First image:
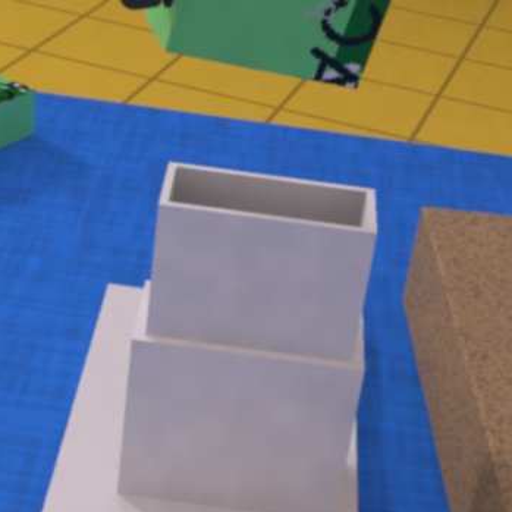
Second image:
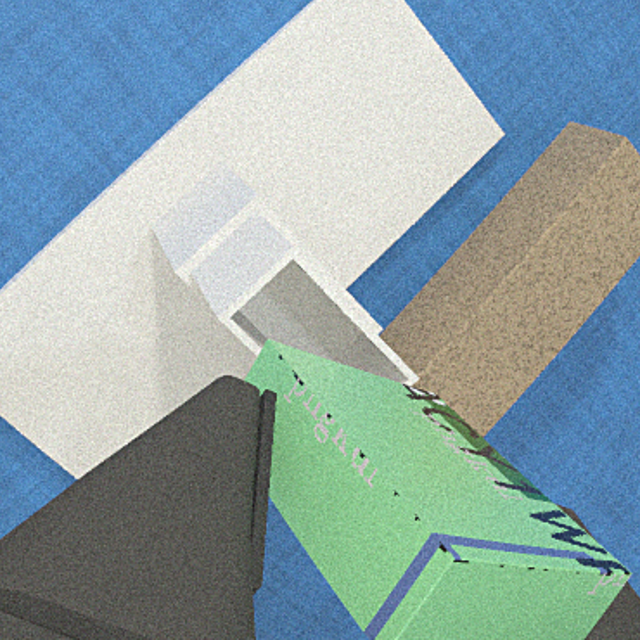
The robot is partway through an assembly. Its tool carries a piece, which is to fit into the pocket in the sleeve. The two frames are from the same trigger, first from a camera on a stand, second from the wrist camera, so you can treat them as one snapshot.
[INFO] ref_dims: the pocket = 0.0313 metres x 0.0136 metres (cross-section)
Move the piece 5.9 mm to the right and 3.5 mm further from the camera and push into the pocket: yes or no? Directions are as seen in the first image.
No. Tilt the piece's back end 11° to the left, pivoting on its leading end. Twist it 20° clockwise, as seen from its back end. Then make that move, and push it straight in.
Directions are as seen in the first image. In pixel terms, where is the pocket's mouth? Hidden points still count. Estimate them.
[269, 196]
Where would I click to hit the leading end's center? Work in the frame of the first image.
[250, 53]
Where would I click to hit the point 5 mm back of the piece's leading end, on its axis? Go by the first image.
[261, 21]
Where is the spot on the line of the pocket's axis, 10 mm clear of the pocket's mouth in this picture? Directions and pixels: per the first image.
[278, 138]
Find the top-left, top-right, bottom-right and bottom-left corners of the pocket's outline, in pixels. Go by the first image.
[176, 166], [366, 191], [368, 228], [168, 201]
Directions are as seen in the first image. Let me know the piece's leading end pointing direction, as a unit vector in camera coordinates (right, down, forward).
[-0.30, 0.81, 0.51]
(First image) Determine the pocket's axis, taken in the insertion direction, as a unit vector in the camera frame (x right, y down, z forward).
[-0.11, 0.85, 0.52]
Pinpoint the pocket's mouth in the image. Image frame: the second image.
[323, 350]
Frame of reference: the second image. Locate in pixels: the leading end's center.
[334, 407]
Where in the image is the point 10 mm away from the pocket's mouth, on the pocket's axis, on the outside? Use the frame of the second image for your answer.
[344, 375]
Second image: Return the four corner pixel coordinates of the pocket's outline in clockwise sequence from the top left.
[229, 318], [292, 258], [409, 379], [352, 433]
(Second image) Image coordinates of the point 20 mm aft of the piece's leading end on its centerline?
[409, 493]
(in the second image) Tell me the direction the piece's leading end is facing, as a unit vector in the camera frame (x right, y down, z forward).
[-0.48, -0.28, 0.83]
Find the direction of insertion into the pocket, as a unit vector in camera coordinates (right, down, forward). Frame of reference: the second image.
[-0.37, -0.15, 0.92]
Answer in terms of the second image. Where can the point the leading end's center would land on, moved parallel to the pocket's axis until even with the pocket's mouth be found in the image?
[284, 342]
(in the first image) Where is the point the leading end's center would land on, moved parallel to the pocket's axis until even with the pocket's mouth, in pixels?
[231, 200]
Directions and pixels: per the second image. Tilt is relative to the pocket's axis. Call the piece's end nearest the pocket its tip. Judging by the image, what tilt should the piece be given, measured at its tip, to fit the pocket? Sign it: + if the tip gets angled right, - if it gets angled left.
7°
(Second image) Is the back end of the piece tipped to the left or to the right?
right
